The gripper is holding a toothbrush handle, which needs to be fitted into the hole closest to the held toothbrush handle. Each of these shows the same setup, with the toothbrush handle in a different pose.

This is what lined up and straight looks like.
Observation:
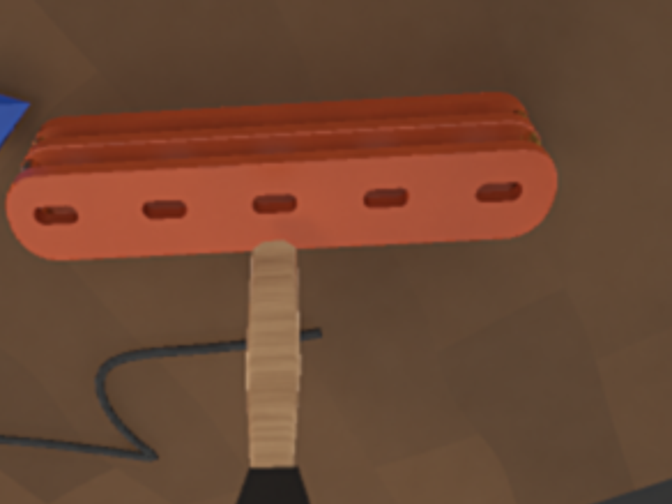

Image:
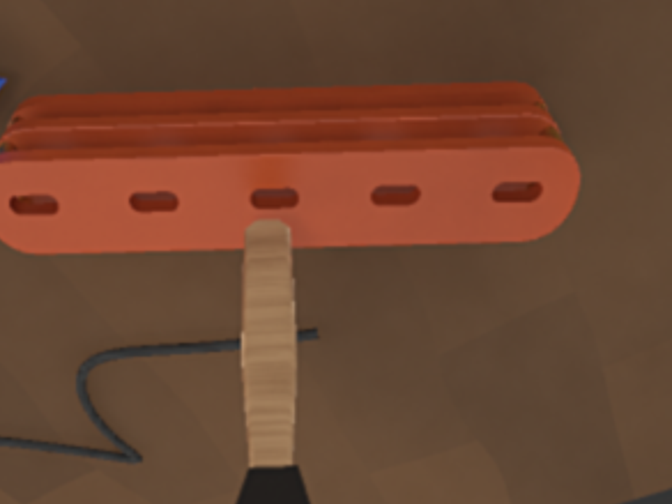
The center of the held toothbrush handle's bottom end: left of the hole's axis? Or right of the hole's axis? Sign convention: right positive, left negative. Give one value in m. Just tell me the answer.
-0.0020
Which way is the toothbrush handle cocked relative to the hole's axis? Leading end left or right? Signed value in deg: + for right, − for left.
-1
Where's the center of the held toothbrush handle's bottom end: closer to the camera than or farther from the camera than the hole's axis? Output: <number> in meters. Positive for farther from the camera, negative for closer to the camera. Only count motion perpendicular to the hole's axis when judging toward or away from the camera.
0.0031
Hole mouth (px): (274, 198)

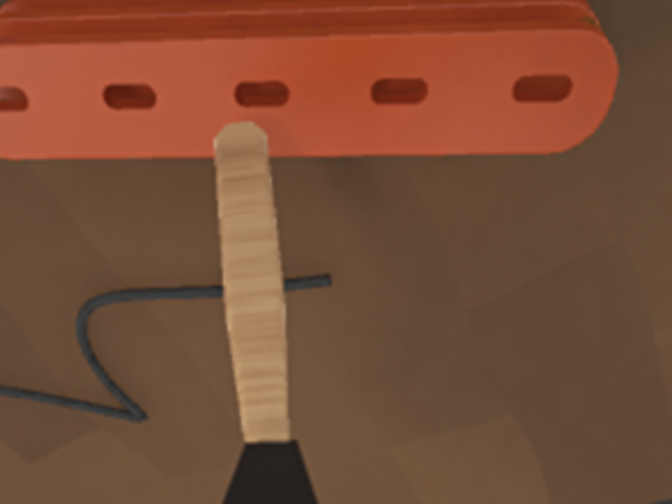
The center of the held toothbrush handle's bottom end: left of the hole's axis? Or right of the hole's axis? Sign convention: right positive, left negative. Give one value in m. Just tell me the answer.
-0.0029
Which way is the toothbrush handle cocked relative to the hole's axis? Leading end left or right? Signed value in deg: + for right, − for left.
-15
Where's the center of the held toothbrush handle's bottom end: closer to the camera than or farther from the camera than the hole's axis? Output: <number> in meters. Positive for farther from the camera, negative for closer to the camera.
0.0049
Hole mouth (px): (261, 94)

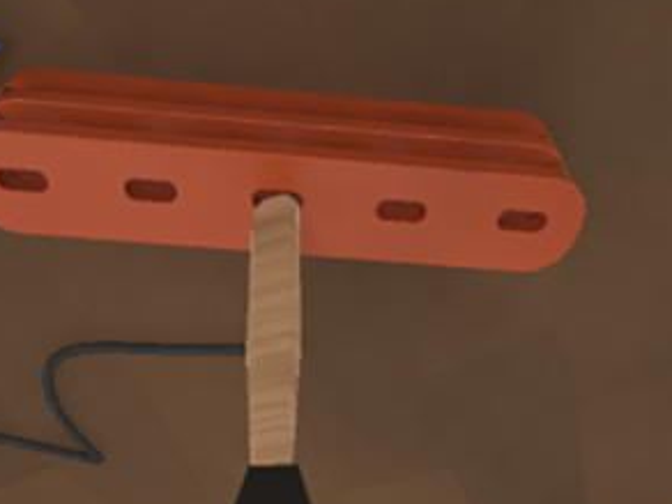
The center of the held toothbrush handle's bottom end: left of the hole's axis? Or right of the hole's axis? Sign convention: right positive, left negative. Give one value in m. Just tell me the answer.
-0.0005
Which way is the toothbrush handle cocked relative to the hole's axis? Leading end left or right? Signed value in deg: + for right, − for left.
0
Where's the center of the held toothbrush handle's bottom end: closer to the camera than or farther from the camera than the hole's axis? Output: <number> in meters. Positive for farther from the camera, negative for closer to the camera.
-0.0001
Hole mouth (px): (277, 201)
